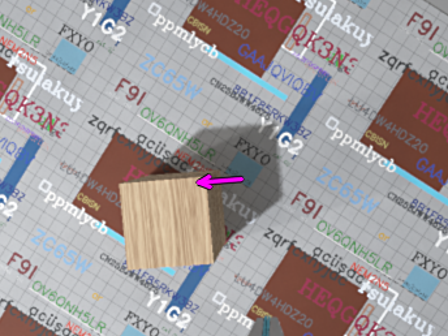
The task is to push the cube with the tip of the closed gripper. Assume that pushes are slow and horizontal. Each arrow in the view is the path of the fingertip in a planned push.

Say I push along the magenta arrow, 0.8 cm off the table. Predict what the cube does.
It slides, and turns counterclockwise by about 25° (seen from above).
